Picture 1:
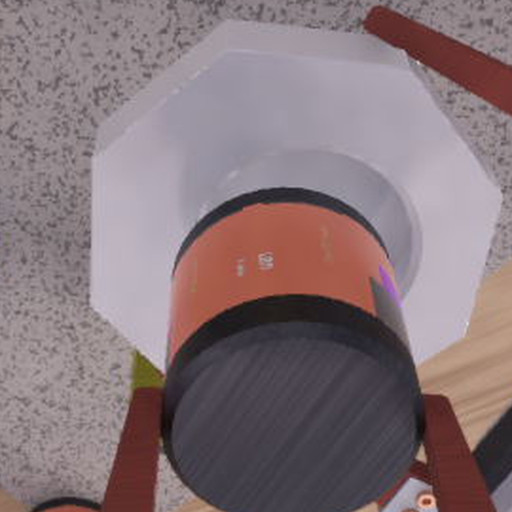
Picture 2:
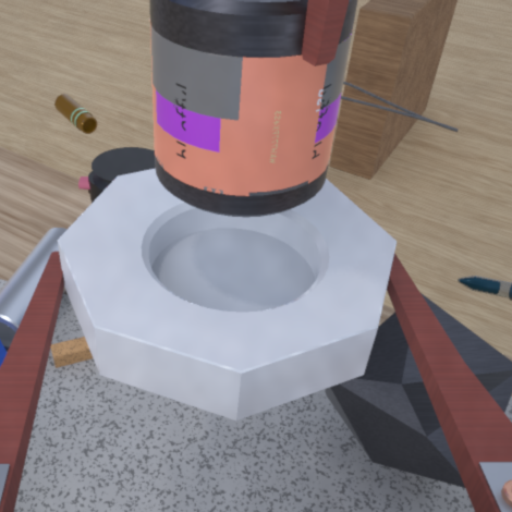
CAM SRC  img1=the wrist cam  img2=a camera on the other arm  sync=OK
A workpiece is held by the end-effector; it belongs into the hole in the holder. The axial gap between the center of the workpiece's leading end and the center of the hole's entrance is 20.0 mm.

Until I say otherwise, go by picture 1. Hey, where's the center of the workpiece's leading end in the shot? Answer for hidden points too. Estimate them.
(281, 282)
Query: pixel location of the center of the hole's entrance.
(306, 253)
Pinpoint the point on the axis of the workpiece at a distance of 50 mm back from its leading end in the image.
(293, 433)
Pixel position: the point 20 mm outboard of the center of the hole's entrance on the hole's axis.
(312, 300)
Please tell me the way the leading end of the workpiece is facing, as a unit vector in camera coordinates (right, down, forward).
[-0.04, -0.62, 0.79]
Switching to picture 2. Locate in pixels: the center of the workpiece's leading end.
(239, 171)
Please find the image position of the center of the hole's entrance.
(234, 246)
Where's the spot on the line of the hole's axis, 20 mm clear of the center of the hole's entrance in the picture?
(239, 187)
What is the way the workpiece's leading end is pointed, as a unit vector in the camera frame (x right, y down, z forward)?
[-0.01, 0.77, 0.64]
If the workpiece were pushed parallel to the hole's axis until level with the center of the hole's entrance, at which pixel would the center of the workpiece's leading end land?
(235, 230)
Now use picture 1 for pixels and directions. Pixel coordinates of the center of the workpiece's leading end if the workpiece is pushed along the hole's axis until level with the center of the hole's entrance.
(278, 236)
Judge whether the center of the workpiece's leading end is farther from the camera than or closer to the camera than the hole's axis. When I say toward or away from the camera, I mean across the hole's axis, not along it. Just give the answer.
closer
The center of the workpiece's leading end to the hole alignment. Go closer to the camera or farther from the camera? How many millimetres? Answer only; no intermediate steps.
farther, 5.2 mm
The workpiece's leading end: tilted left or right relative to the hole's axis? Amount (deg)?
0°
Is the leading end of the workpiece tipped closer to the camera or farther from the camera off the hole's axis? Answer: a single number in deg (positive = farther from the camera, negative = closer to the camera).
0
